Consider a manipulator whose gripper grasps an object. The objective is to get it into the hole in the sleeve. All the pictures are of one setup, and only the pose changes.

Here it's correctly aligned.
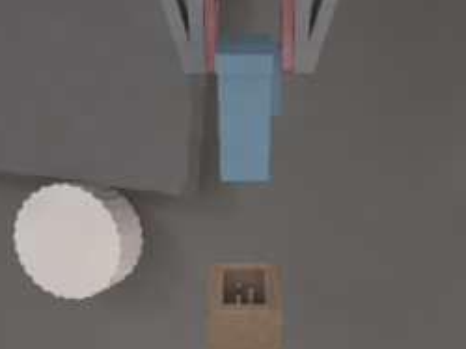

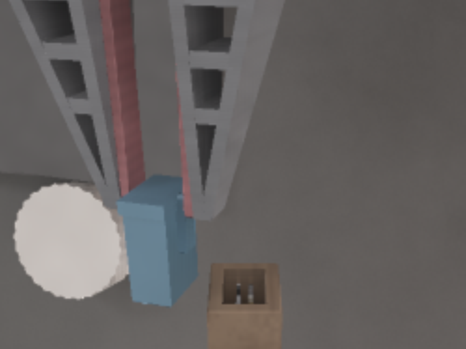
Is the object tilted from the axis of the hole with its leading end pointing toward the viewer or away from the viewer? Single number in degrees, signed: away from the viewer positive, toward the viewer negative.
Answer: -2.8

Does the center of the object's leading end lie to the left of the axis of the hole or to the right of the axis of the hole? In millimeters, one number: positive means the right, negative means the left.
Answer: -12.5

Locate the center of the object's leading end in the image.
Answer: (166, 289)

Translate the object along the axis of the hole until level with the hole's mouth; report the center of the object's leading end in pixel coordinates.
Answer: (166, 292)

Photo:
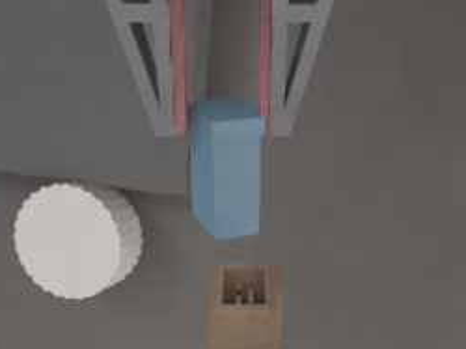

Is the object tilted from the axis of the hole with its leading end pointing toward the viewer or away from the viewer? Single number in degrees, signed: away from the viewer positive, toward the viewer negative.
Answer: -3.2

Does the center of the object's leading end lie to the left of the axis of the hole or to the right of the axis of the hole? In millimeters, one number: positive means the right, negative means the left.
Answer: -2.9

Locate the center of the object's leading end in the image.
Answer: (225, 225)

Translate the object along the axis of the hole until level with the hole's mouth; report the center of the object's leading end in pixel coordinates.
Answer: (226, 293)

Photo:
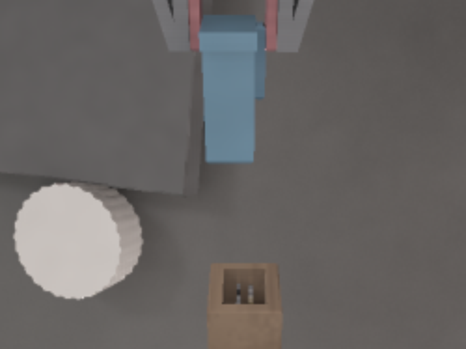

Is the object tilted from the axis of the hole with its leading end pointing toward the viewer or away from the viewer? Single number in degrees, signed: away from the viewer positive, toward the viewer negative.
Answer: 0.0

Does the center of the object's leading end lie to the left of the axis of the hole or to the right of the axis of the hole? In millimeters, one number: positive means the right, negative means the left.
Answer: -1.9

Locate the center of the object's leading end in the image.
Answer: (230, 150)

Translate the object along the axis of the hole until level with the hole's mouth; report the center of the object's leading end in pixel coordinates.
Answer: (232, 280)

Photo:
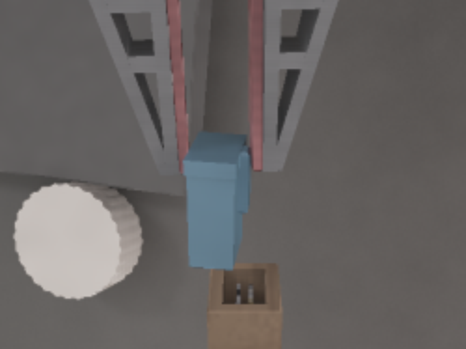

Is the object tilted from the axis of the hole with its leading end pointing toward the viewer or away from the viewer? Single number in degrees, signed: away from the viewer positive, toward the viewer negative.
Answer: -0.1

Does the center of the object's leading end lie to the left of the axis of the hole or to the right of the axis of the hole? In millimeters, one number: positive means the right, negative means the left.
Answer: -4.3

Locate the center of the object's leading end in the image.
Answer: (216, 253)

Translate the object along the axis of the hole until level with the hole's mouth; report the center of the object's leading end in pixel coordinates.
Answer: (217, 290)

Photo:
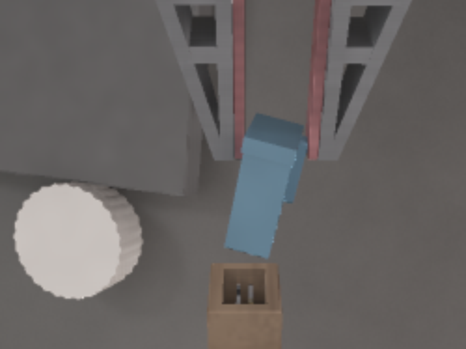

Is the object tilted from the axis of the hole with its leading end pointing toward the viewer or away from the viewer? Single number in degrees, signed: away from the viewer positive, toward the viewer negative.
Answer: -0.6

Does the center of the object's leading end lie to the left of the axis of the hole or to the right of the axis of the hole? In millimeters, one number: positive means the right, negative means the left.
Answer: 1.0

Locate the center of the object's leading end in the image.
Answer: (251, 238)

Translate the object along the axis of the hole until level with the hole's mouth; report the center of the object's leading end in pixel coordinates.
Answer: (250, 292)

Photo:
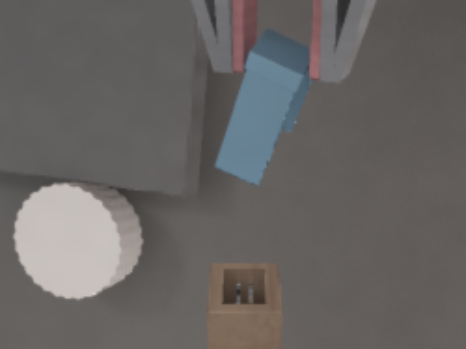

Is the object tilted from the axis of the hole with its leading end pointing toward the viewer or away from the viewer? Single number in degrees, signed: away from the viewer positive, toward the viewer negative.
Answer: 6.0

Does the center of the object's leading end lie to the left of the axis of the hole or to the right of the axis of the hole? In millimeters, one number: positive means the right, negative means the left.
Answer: -0.1

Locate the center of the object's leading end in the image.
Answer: (243, 163)

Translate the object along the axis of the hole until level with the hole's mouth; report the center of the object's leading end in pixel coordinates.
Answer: (243, 280)

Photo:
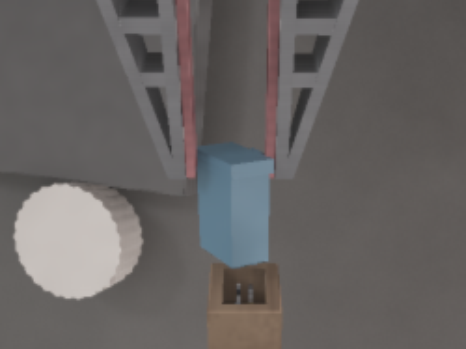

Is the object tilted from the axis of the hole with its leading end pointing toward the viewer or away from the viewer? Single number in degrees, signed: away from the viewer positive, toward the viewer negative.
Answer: -5.4

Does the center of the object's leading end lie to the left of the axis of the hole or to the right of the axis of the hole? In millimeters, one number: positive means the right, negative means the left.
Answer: -1.8

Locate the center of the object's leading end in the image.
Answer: (233, 254)

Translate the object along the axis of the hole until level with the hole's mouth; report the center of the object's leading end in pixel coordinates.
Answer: (233, 273)
